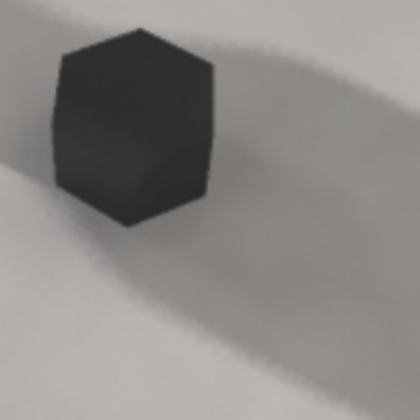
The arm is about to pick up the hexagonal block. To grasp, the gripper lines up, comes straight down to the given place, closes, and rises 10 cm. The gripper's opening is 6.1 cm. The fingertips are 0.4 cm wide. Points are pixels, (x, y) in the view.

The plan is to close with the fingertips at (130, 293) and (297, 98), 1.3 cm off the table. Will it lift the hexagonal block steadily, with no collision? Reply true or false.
false
